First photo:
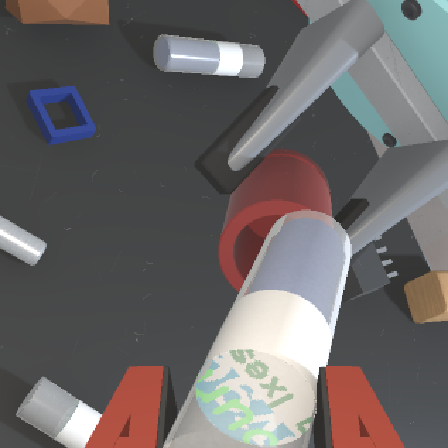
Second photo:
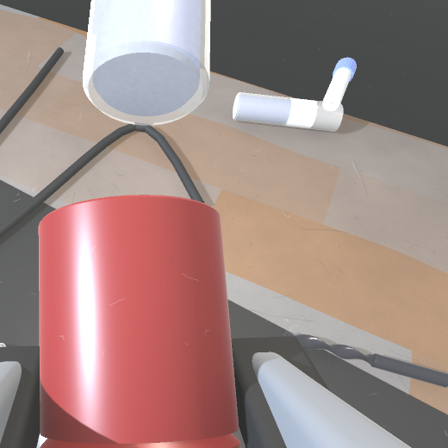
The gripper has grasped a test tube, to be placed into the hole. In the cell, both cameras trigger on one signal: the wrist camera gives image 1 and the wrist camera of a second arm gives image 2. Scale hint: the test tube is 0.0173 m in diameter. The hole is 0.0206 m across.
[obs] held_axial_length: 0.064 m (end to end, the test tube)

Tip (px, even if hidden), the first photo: (308, 248)
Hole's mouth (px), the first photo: (276, 256)
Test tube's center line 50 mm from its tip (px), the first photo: (251, 408)
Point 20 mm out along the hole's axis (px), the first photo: (273, 301)
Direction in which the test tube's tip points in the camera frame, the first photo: [0.24, -0.56, 0.80]
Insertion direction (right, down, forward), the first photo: [0.08, -0.57, 0.82]
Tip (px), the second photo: (144, 92)
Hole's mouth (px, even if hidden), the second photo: (128, 223)
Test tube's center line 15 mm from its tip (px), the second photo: (150, 7)
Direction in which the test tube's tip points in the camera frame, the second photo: [-0.08, 0.94, -0.33]
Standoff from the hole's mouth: 15 mm
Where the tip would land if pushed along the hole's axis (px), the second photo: (150, 198)
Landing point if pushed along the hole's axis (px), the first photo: (308, 217)
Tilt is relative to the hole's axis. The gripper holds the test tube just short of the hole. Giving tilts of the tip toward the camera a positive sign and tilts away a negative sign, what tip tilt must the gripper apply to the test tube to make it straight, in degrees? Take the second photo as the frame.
-8°
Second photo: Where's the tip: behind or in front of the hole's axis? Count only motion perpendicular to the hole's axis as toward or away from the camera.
In front
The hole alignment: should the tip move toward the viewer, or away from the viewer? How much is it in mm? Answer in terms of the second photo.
Away, 12 mm
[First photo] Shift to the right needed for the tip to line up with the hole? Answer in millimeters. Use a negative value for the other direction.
-7
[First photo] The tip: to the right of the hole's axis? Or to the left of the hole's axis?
Right
